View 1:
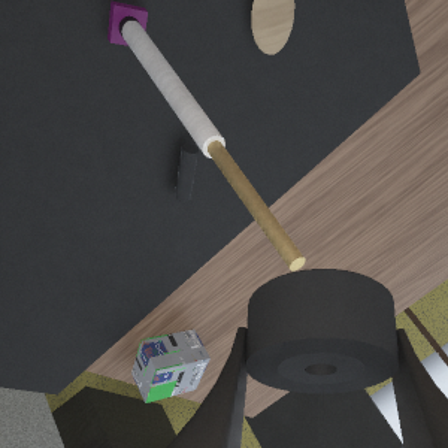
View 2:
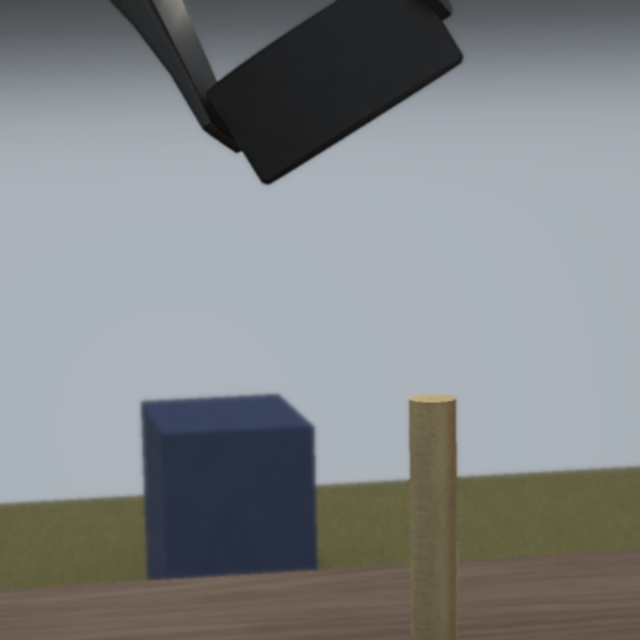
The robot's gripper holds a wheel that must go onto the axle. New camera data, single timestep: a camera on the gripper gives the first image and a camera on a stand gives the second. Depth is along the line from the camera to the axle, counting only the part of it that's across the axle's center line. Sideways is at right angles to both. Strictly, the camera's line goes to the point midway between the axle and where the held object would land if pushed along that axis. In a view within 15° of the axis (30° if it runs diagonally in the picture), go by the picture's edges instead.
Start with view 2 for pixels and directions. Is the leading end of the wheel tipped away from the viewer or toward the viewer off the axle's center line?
toward
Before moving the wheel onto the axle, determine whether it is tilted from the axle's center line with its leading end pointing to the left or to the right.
right
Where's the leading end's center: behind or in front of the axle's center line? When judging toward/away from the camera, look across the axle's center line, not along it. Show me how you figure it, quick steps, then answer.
View 2: leading end at x=364, y=124, axle at x=432, y=398
View 1: leading end at x=320, y=306, axle at x=297, y=264
Let g be the gap along the axis, d the offset away from view 2's camera, and s the offset to the right in view 2
s ≈ -9.6 mm
In view 2 it looks 43.4 mm out along the axis: 0.99 g + 0.17 d = 43.4
In view 1 it looks 12.2 mm out along the axis: 0.86 g - 0.5 d + 0.1 s = 12.2
Solving: g = 37.3 mm, d = 37.9 mm
Answer: behind
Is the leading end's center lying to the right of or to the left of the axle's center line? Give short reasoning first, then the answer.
Leading end at x=364, y=124, axle at x=432, y=398
Gap along the axis ≈ 37.6 mm
Pushed straight on, it lands at x=368, y=359
Its miss has a component of 63.5 px to the left
Scale that way ≈ 6.63 px/mm
Offset = 63.5 / 6.63 = 9.6 mm
Answer: left
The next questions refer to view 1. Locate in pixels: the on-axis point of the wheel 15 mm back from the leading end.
x=320, y=360
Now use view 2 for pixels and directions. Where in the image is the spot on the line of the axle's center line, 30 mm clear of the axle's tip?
x=430, y=185
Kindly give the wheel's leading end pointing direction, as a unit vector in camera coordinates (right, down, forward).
[0.53, 0.84, 0.07]
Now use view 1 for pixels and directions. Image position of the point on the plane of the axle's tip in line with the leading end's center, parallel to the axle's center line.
x=252, y=210
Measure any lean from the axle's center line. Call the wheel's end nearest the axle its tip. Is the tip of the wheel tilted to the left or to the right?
The tip is tilted to the right.
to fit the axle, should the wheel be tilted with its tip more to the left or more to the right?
left
